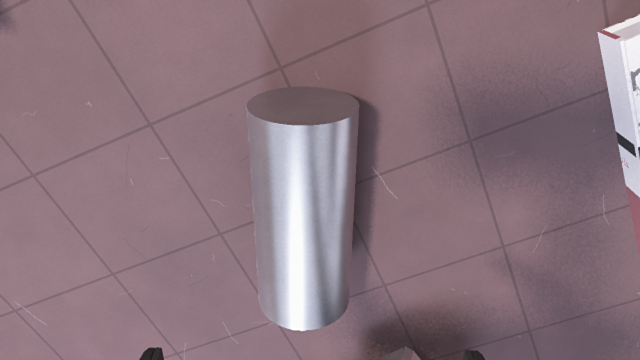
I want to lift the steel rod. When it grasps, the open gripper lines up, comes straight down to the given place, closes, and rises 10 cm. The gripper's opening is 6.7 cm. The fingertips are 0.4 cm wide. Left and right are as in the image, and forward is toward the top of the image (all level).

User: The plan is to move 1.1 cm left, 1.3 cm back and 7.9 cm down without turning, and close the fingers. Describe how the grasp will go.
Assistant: It's held firmly, and lifts cleanly.

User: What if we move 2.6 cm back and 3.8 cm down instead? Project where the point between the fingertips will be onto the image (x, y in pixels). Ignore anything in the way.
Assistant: [315, 319]

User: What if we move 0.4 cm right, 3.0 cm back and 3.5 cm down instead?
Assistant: [327, 333]
